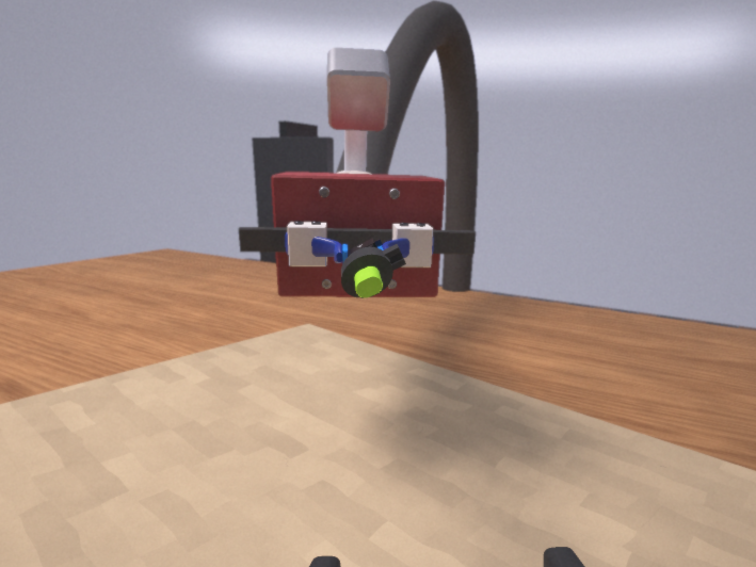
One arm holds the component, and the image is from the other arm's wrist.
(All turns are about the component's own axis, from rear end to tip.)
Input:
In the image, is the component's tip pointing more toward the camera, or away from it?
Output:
toward

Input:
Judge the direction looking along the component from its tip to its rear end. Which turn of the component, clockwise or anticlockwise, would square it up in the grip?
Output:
clockwise
